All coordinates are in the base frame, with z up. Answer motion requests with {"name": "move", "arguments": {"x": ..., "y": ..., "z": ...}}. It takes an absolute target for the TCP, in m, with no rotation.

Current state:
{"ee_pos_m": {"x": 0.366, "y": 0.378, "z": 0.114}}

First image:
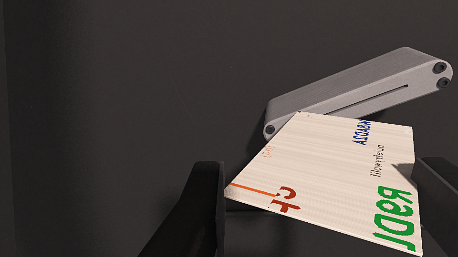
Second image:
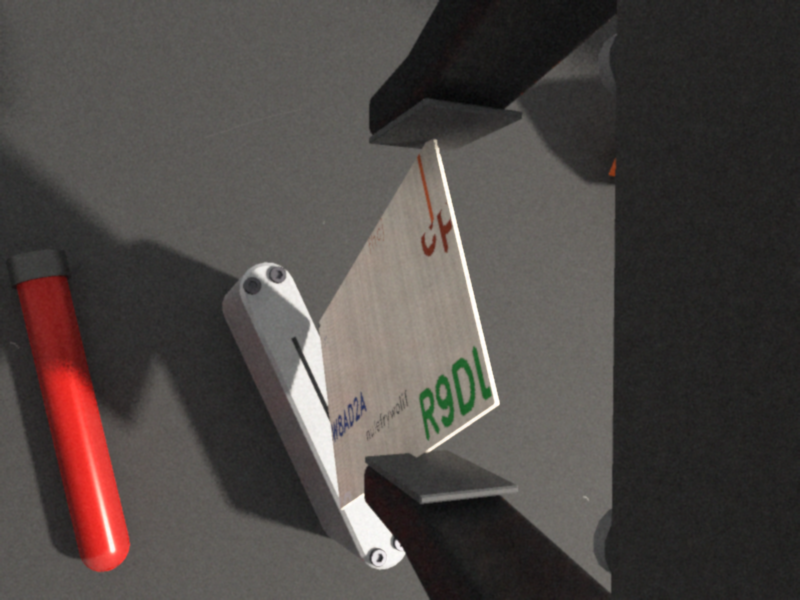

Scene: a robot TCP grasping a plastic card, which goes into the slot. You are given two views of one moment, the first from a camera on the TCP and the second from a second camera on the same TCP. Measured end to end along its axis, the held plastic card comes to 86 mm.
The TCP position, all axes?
{"x": 0.366, "y": 0.378, "z": 0.114}
